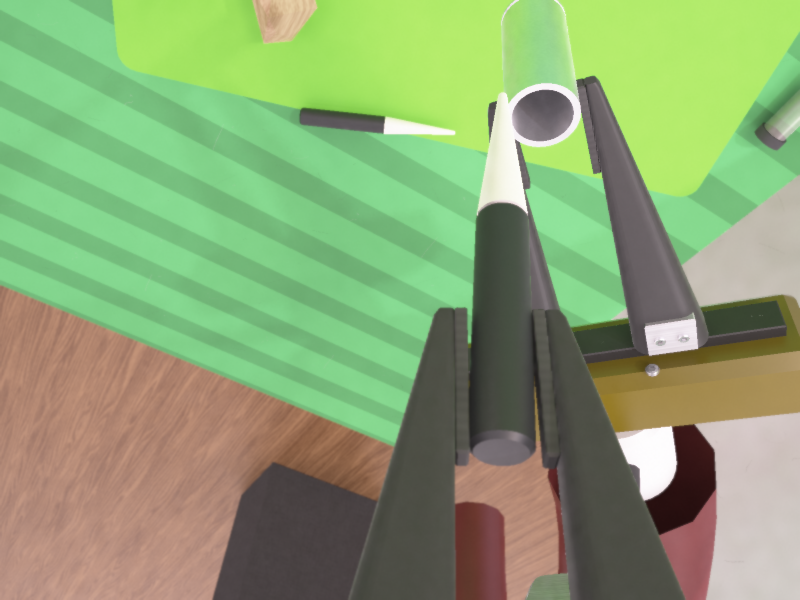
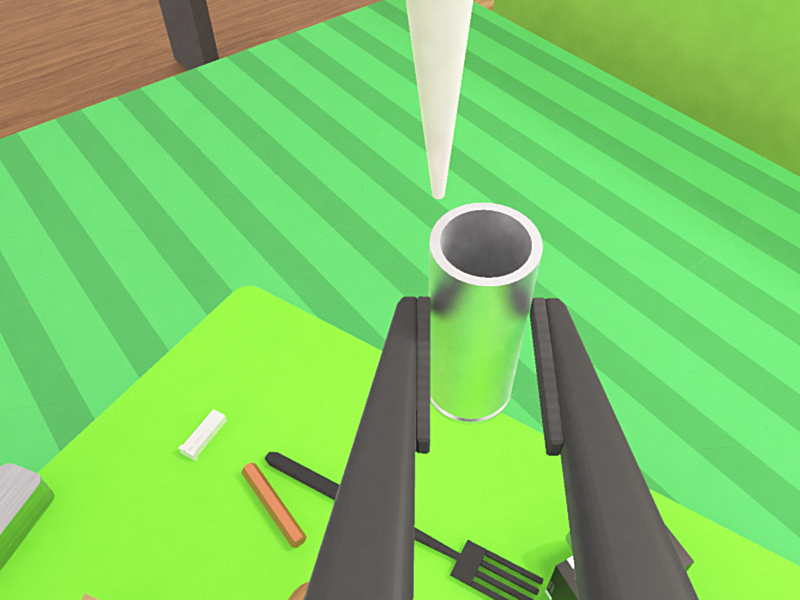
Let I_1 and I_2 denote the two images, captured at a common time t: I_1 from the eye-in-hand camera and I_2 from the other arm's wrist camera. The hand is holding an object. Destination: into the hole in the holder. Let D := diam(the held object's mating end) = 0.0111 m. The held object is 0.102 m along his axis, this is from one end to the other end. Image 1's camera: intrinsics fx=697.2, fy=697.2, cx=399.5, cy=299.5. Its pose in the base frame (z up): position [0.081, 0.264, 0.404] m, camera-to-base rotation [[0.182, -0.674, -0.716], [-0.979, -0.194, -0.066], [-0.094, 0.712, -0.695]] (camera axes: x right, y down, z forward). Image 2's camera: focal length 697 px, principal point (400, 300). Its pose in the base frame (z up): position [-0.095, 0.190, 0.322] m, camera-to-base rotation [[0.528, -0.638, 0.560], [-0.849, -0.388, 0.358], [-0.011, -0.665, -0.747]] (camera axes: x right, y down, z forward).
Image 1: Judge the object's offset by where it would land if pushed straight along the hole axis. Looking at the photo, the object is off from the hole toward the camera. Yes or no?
Yes
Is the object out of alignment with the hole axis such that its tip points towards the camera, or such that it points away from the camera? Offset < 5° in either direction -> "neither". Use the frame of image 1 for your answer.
neither
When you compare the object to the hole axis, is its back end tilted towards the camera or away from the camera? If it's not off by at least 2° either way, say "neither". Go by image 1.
neither
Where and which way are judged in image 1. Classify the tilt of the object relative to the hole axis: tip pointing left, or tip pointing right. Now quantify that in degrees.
1° right
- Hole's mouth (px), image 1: (542, 116)
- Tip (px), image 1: (502, 96)
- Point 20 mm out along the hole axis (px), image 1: (547, 164)
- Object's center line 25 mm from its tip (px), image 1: (502, 157)
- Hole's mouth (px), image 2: (485, 242)
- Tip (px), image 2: (438, 194)
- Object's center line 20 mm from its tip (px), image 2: (438, 104)
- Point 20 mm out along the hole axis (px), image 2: (496, 154)
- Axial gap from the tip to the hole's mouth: 2 mm
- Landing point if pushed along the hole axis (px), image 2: (438, 201)
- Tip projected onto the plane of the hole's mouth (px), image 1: (502, 92)
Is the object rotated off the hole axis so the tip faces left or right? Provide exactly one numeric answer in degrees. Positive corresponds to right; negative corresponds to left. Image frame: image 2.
1
